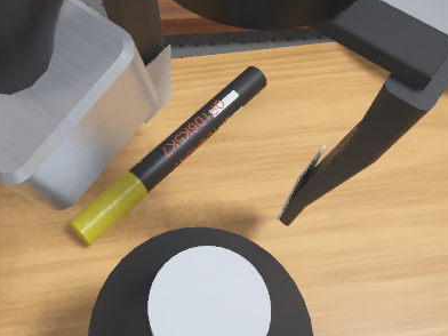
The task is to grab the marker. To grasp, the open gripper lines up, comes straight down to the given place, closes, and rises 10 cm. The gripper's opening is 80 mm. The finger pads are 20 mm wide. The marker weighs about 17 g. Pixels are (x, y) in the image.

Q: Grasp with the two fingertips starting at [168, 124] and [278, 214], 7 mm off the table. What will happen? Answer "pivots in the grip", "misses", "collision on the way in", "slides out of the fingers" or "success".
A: success
